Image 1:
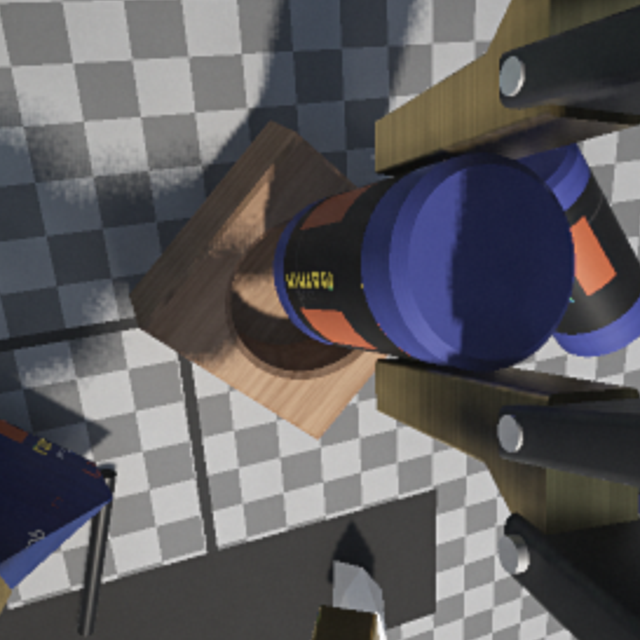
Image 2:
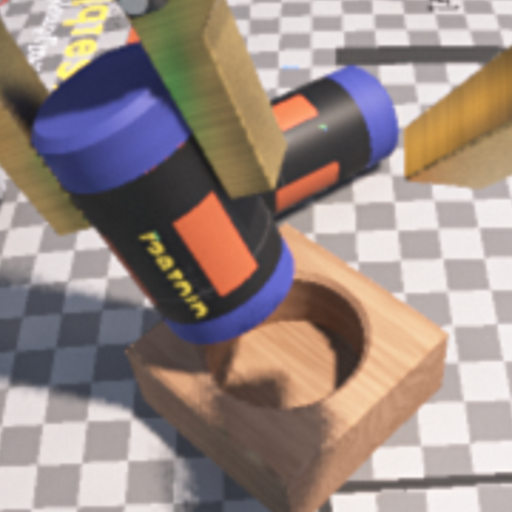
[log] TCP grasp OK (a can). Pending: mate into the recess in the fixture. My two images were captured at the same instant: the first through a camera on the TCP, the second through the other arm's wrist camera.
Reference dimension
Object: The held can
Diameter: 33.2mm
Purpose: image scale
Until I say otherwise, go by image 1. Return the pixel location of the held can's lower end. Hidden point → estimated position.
(342, 271)

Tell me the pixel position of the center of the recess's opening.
(312, 300)

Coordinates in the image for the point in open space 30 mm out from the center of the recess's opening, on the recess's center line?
(356, 347)

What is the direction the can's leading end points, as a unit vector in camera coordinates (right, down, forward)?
[-0.42, -0.03, 0.91]

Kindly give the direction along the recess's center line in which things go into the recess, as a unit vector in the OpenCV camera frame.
[-0.38, -0.35, 0.85]

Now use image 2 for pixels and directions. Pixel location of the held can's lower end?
(232, 292)

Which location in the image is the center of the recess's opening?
(284, 335)

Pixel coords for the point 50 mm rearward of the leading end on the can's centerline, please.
(128, 132)

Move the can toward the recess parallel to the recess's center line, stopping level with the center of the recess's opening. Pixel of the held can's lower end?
(238, 327)

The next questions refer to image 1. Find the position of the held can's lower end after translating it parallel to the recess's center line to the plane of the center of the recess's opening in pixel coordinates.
(322, 254)

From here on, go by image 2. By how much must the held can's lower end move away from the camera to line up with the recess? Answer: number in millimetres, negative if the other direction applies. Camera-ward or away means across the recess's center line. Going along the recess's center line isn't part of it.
-4.9

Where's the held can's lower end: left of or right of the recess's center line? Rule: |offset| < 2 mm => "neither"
Left

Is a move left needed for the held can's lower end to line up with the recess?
No

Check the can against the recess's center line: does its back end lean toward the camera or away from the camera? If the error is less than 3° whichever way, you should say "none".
Away
